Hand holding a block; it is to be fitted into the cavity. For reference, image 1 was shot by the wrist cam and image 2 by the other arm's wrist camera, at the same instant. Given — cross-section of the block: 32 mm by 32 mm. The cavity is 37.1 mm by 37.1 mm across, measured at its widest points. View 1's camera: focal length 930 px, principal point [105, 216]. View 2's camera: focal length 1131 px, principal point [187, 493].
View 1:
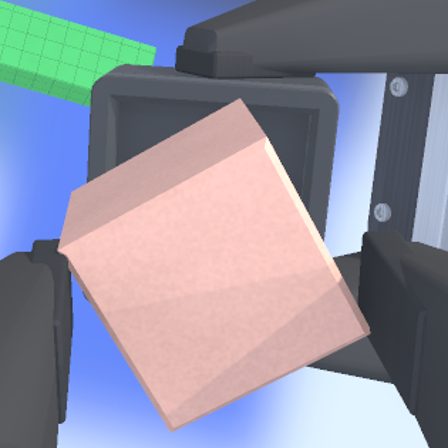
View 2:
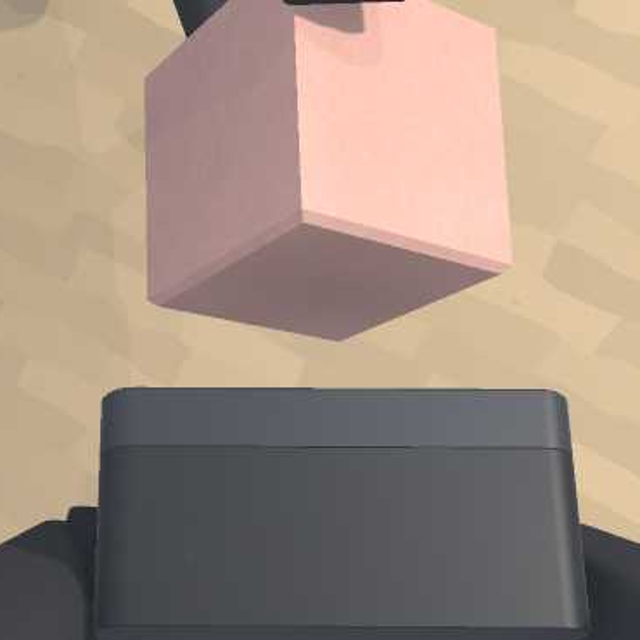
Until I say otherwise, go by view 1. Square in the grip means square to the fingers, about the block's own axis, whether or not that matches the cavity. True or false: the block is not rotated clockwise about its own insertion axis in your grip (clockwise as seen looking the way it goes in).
True
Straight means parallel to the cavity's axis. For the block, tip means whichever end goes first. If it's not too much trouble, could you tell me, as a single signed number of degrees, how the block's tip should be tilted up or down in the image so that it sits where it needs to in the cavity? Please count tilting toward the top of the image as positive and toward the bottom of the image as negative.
-2°
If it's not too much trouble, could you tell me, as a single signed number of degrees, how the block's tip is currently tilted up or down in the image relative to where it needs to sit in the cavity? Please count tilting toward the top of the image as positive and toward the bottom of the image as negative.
+2°
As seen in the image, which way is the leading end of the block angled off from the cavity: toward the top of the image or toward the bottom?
top
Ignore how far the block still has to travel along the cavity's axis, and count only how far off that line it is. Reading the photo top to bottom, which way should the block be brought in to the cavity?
Toward the bottom
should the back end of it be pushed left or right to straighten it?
left
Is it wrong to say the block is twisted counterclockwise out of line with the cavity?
No
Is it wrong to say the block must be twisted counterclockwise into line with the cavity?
Yes
